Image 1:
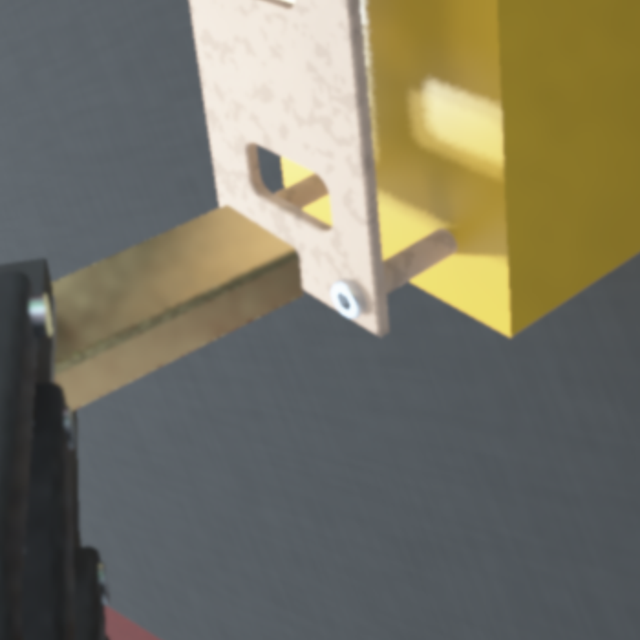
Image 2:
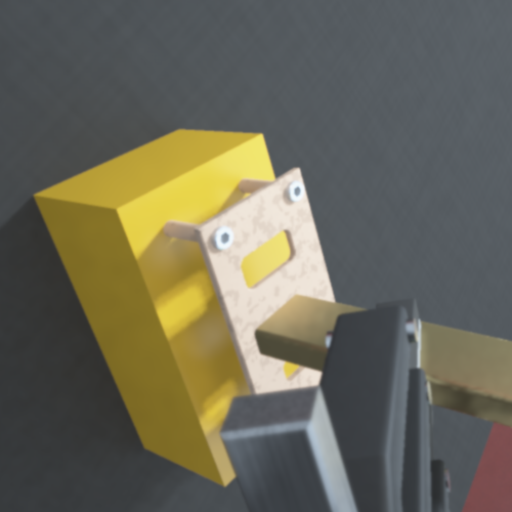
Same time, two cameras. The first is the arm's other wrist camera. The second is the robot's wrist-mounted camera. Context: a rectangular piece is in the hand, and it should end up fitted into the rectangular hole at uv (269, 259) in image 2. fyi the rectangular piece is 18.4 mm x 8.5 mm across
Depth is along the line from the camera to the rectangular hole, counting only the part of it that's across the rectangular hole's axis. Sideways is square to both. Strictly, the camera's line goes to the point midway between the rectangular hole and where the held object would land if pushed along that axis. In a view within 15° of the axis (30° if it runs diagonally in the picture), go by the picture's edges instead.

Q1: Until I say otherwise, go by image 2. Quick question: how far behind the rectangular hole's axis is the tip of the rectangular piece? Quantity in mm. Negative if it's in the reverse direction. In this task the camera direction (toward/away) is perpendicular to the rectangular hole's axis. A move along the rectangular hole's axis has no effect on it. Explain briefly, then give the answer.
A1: Image 2: leading end at [280, 323], rectangular hole at [269, 259]
Image 1: leading end at [262, 249], rectangular hole at [287, 186]
Let g be the gap along the axis, d the offset away from image 2's camera, and s the offset downward in image 2
s ≈ 16.9 mm
In image 2 it looks 6.7 mm out along the axis: 0.71 g + 0.71 d - 0.04 s = 6.7
In image 1 it looks 6.5 mm across the axis (down is positive): -0.98 d - 0.19 s = 6.5
Solving: g = 20.3 mm, d = -9.9 mm
So: -9.9
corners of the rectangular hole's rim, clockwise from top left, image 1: [244, 139], [326, 180], [332, 237], [251, 192]
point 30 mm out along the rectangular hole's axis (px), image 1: [145, 260]
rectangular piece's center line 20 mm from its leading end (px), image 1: [150, 302]
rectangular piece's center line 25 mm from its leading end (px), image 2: [354, 342]
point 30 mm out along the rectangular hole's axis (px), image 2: [344, 274]
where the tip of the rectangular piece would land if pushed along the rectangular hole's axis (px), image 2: [229, 310]
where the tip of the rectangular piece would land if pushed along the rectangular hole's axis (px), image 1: [361, 195]
